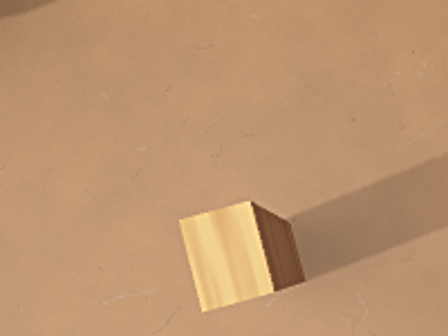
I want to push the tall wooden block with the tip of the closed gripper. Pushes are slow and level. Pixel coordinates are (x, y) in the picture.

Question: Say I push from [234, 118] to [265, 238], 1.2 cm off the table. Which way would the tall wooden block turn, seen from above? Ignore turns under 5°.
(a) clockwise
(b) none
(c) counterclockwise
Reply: b
